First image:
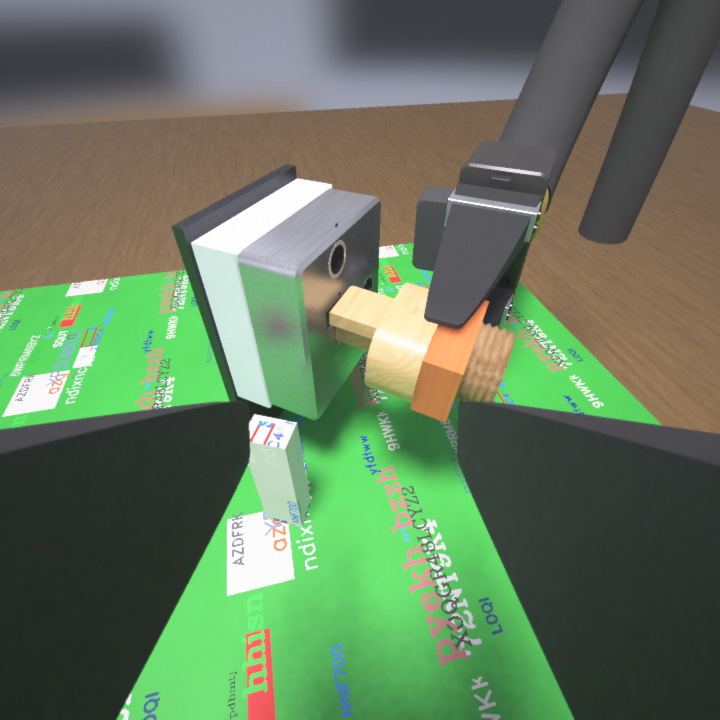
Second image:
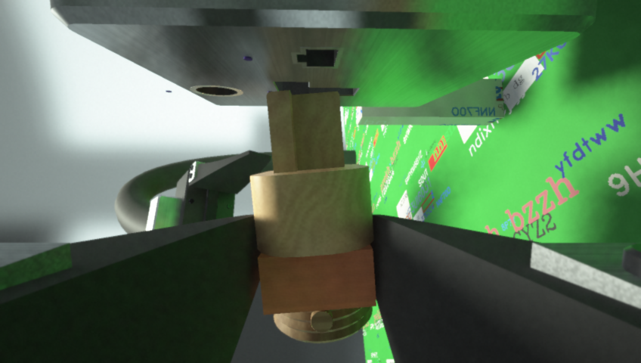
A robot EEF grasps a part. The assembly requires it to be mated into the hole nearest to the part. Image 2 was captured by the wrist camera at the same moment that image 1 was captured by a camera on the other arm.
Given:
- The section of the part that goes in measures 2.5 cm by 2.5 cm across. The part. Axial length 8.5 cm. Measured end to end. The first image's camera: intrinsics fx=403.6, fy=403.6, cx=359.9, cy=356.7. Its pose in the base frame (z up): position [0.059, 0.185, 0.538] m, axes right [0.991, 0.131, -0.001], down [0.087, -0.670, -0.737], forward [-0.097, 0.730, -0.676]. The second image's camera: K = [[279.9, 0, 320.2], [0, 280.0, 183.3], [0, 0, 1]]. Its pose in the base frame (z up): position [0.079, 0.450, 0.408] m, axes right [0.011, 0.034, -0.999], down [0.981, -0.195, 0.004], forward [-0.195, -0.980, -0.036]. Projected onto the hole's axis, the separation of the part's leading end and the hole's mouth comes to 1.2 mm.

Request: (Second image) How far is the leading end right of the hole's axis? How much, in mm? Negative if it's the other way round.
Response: -4.5
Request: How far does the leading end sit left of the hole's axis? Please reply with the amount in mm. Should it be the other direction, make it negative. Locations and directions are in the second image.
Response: 4.5
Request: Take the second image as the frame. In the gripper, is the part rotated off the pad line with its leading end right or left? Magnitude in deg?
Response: 5 deg left
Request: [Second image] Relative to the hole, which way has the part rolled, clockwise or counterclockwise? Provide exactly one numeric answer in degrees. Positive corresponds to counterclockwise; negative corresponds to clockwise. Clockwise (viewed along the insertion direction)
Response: 2
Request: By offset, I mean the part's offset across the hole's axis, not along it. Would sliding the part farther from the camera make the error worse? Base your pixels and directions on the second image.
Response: Yes
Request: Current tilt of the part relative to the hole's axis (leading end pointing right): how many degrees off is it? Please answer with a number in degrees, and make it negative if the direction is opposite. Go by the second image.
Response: -5
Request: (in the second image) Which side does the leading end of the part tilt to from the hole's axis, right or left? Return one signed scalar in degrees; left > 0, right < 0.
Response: 5
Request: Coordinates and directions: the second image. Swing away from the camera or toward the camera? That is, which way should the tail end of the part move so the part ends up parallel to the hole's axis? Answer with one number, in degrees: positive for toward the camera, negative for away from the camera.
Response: -1
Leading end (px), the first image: [339, 316]
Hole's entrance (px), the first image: [340, 320]
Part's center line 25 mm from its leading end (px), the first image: [383, 331]
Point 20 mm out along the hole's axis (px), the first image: [374, 330]
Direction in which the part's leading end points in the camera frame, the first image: [-0.91, -0.33, 0.24]
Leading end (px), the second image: [305, 96]
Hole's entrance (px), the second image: [317, 92]
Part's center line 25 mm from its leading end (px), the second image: [310, 163]
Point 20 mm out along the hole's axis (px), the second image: [317, 146]
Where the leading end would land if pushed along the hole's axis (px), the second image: [305, 93]
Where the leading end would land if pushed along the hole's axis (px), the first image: [337, 316]
